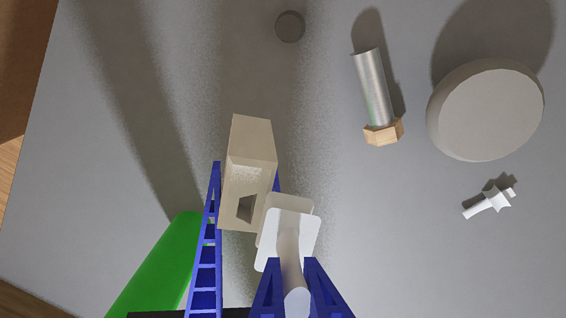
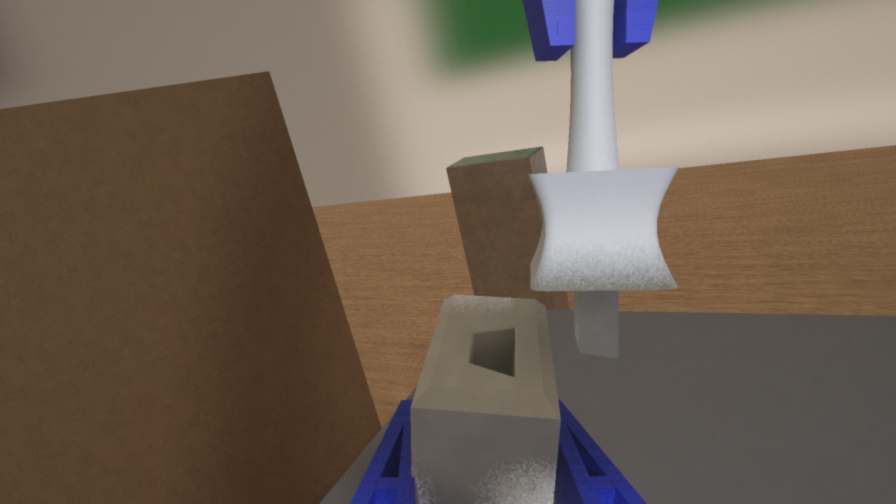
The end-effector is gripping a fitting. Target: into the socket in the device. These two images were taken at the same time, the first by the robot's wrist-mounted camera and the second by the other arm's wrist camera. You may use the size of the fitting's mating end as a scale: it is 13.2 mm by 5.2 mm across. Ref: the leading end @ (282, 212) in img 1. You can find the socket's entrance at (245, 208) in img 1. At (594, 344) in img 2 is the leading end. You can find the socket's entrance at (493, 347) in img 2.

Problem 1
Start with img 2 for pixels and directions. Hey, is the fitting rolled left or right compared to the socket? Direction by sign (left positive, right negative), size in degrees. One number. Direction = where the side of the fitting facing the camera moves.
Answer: 2

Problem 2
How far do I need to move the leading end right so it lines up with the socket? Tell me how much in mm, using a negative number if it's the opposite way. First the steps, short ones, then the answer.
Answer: Leading end at (594, 344), socket at (493, 347)
Gap along the axis ≈ 1.1 mm
Pushed straight in, it lands at (593, 350)
Its miss has a component of 100.0 px right
Scale that way ≈ 6.57 px/mm
Offset = 100.0 / 6.57 = 15.2 mm
=> -15.2

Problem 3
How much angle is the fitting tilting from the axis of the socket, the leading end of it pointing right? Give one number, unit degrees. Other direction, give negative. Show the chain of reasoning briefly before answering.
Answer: Leading end at (594, 344)
30 mm back along its center line: (592, 146)
If it were straight, that would be at (615, 147)
The difference has a component of 20.7 px left
At about 7.36 px/mm, that's 20.7 / 7.36 = 2.8 mm
Its tail end leans asin(2.8 / 30) = 5° that way, so its leading end points right
=> 5

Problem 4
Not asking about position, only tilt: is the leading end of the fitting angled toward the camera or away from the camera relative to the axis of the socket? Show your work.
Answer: If it were straight, the fitting would be seen about 62° from end-on
It's seen about 72° from end-on
Its tail end leans 72 - 62 = 10° away from the camera, so its leading end points toward the camera
=> Toward
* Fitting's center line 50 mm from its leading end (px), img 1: (293, 288)
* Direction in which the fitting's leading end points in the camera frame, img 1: [-0.06, -0.26, 0.96]
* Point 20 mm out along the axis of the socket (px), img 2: (498, 224)
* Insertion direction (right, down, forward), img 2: [-0.01, 0.95, 0.32]
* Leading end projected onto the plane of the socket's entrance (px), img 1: (282, 210)

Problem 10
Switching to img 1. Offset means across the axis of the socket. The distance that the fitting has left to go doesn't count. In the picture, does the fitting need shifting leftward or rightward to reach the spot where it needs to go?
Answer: It needs shifting leftward.

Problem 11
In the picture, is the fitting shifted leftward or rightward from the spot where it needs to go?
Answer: It's shifted rightward.

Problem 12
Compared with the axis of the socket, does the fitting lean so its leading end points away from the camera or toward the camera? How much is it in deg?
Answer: Away, 11°

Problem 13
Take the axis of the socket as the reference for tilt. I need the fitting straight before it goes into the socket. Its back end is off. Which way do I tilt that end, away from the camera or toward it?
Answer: Away from the camera.
